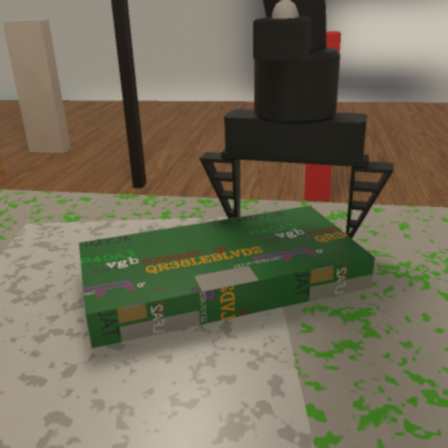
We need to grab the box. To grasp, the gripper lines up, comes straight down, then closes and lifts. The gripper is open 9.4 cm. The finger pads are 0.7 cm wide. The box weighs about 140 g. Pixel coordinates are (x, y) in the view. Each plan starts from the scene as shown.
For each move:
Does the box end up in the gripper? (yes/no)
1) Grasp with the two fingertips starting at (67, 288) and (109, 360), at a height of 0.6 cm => no
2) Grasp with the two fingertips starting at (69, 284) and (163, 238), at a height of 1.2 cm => no
